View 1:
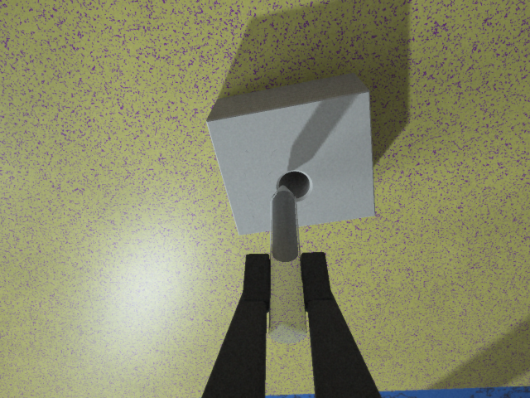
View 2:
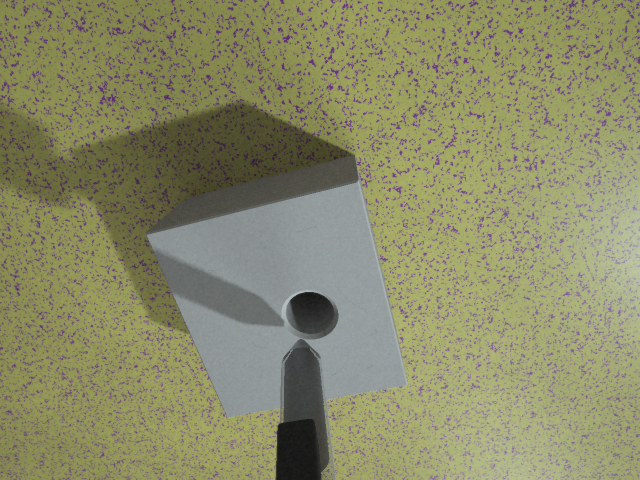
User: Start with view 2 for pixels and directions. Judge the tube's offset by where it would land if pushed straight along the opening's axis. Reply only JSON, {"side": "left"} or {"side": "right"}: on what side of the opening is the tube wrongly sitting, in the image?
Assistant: {"side": "left"}
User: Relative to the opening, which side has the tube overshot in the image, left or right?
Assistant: Left
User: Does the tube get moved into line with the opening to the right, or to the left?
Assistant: right
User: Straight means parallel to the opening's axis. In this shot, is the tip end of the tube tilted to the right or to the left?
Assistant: It's tilted to the left.
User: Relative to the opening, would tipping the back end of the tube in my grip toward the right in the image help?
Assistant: No
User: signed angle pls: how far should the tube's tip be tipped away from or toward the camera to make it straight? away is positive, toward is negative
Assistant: -2°
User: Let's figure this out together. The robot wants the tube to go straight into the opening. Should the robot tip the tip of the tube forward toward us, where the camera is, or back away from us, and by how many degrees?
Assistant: Forward toward us, 2 degrees.
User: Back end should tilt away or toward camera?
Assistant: away
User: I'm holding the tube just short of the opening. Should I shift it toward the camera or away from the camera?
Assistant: I should shift it toward the camera.
